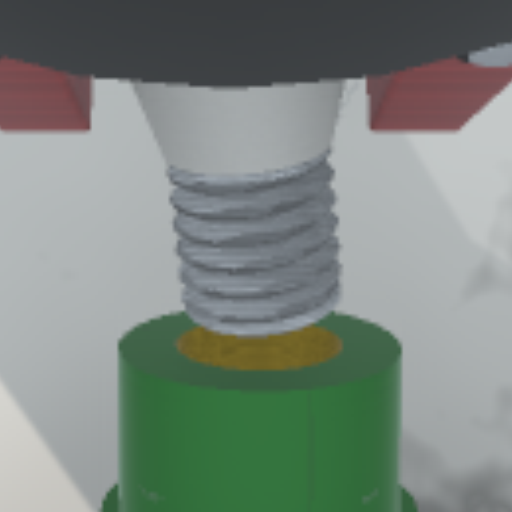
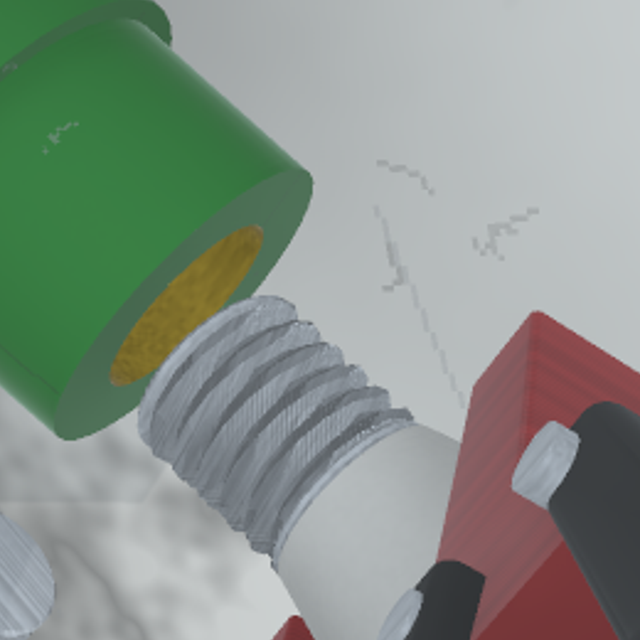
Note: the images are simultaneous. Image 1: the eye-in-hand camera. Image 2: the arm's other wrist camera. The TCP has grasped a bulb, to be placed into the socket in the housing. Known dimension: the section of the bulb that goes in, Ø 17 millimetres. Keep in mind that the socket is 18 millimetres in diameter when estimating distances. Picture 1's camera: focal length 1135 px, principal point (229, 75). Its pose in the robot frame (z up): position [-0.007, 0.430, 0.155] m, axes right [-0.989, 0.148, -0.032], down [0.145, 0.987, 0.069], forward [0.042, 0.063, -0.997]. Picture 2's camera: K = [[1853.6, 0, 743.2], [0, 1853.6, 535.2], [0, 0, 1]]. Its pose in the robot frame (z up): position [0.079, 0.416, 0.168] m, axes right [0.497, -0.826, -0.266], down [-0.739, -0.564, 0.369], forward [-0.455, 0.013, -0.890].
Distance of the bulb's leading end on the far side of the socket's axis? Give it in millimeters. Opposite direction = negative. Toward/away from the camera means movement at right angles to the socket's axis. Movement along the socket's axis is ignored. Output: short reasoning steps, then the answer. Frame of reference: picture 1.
Picture 1: leading end at (263, 300), socket at (259, 342)
Picture 2: leading end at (212, 368), socket at (188, 306)
Let g be the gap along the axis, d the offset away from picture 1's camera, and s the offset to the right in picture 1
s ≈ 0.4 mm
In picture 1 it looks 4.3 mm out along the axis: 0.96 g + 0.3 d = 4.3
In picture 2 it looks 2.5 mm across the axis (down is positive): -0.55 d + 0.84 s = 2.5
Solving: g = 5.7 mm, d = -3.9 mm
So: -3.9
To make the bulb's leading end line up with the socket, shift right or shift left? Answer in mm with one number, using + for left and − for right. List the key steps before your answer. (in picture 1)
Leading end at (263, 300), socket at (259, 342)
Gap along the axis ≈ 5.7 mm
Pushed straight in, it lands at (263, 354)
Its miss has a component of 3.6 px right
Scale that way ≈ 9.46 px/mm
Offset = 3.6 / 9.46 = 0.4 mm
So: +0.4
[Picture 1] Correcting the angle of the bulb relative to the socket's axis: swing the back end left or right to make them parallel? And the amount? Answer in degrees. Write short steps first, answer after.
Leading end at (263, 300)
20 mm back along its center line: (244, 116)
If it were straight, that would be at (263, 108)
The difference has a component of 18.5 px left
At about 9.92 px/mm, that's 18.5 / 9.92 = 1.9 mm
Its back end leans asin(1.9 / 20) = 5° that way, so its leading end points right
So: 5 degrees right
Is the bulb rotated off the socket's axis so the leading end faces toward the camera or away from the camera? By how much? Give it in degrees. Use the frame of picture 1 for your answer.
11 degrees away
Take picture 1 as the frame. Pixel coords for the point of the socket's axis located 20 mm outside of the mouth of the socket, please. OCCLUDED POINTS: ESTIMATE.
(259, 158)
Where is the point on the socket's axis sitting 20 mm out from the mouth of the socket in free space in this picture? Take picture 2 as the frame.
(368, 465)
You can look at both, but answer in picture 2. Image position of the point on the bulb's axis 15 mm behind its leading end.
(340, 488)
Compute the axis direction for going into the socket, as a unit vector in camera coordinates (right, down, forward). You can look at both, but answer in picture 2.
[-0.74, -0.67, -0.05]
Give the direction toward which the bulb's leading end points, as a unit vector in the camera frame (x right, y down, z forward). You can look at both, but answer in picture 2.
[-0.73, -0.66, 0.16]
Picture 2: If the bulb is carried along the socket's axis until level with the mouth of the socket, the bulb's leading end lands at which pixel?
(160, 322)
